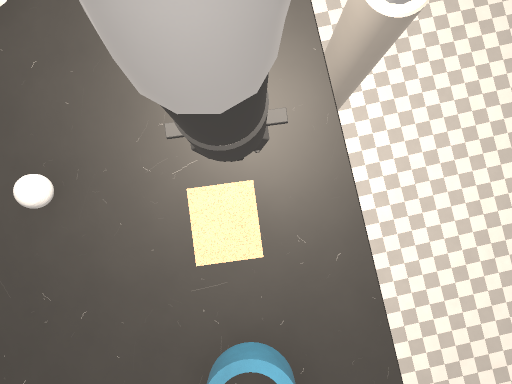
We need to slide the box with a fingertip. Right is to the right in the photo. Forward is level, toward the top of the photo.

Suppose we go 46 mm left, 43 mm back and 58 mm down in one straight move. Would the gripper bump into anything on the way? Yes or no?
Yes
